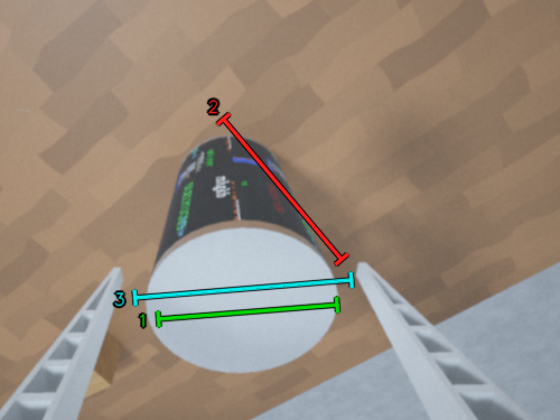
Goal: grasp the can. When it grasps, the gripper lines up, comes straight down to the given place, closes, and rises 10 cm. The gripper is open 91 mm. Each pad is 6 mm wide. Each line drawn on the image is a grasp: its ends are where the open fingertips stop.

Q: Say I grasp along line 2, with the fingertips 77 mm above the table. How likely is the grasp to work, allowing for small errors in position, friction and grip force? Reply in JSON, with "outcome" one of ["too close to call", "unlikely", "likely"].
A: {"outcome": "unlikely"}
